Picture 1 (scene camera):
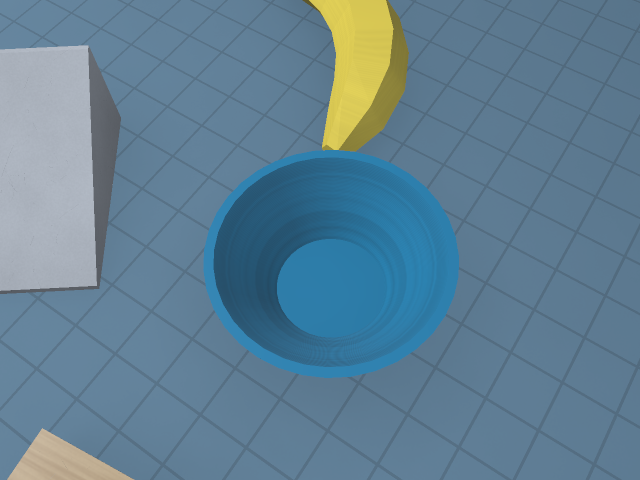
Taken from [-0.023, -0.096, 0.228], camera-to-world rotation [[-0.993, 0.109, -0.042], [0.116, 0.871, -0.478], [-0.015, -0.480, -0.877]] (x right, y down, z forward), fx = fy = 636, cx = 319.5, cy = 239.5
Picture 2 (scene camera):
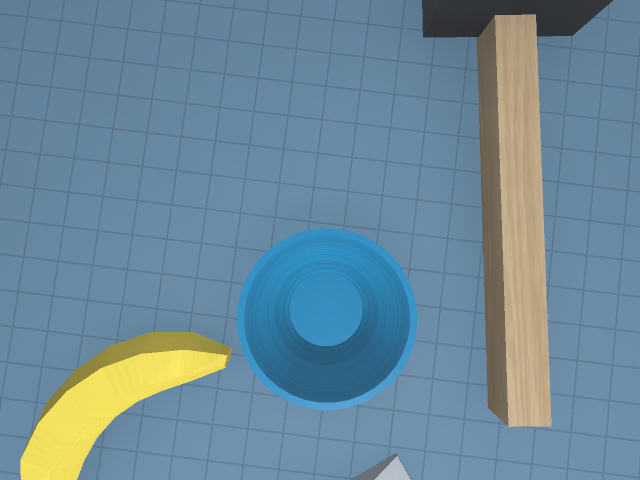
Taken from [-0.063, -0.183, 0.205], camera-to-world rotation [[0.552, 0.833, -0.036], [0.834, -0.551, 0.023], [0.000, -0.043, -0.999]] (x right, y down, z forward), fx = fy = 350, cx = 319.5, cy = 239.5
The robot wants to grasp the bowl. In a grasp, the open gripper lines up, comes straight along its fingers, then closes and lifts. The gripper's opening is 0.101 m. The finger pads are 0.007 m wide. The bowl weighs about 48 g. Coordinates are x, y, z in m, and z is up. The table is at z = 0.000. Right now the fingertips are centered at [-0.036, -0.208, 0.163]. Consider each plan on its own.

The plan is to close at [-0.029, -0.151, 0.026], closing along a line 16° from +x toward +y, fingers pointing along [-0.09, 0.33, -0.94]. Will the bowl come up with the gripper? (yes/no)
no

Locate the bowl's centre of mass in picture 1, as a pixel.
[330, 274]

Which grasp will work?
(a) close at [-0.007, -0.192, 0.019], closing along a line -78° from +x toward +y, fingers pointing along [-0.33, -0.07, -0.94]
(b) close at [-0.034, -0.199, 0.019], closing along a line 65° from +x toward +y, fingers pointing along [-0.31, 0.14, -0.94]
(b)

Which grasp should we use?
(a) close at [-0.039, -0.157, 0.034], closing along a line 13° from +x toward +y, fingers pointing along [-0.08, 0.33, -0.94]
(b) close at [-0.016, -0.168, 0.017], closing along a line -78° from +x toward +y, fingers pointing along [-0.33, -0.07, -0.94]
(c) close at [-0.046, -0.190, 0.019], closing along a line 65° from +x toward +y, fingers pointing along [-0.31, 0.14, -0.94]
(c)

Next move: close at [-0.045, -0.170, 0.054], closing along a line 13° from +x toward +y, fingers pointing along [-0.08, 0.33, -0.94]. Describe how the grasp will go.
The fingers miss it, and close on air.

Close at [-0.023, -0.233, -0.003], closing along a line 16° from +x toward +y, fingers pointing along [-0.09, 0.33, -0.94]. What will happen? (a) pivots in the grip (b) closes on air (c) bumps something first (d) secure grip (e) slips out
c

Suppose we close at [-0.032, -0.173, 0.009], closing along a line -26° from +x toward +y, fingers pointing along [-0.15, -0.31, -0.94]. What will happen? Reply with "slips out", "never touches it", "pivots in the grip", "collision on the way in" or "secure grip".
slips out

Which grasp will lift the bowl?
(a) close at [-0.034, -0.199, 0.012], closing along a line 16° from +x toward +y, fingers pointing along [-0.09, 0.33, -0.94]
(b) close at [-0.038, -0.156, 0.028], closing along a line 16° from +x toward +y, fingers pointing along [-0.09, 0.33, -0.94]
(a)
